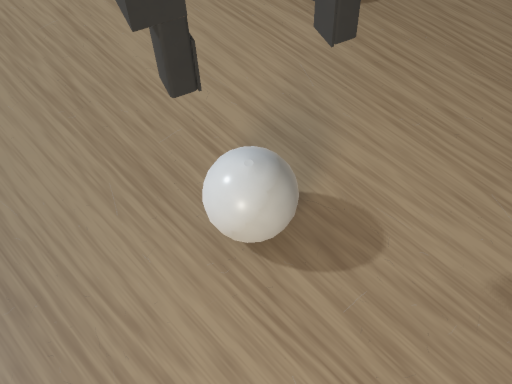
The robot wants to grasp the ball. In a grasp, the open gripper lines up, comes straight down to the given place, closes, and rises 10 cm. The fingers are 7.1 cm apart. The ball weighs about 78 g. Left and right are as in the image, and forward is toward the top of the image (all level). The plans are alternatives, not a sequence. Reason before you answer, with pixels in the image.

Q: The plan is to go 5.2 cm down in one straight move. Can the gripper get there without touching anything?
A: Path of the gripper's tip: (260, 57) to (262, 129)
Height above the table: 14.3 cm to 9.1 cm
Nothing is in the way.
Answer: Yes

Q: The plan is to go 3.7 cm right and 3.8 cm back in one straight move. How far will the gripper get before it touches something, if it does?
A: Path of the gripper's tip: (260, 57) to (341, 108)
Height above the table: 14.3 cm to 14.3 cm
Nothing is in the way.
Answer: All the way

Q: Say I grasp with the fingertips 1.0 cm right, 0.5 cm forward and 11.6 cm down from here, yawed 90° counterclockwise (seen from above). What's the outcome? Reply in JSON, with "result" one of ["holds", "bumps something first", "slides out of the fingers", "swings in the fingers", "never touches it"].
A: Open fingertips: (256, 154) and (303, 230)
Their height above the table: 2.7 cm
Way in: clear.
The fingers overlap it by 3.4 cm from their tips.
Width at the pads: 5.8 cm
Once gripped, the pads press on it about 20° from head-on.
Weight: about 78 g
Center of mass: (250, 194), 2.0 cm horizontally from the middle of where it's gripped
The pads can hold that.
Answer: {"result": "holds"}

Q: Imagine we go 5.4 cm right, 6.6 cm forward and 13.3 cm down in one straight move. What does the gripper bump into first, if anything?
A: Path of the gripper's tip: (260, 57) to (335, 138)
Height above the table: 14.3 cm to 1.0 cm
After 10.2 cm, a finger hits the ball at (252, 149).
Answer: The ball

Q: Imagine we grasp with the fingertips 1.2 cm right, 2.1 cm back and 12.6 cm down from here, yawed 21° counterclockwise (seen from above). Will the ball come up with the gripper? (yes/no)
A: Open fingertips: (245, 265) and (318, 198)
Their height above the table: 1.8 cm
Way in: clear.
The fingers overlap it by 3.9 cm from their tips.
They meet a corner or a slope.
That's too steep for friction to hold.
Answer: no
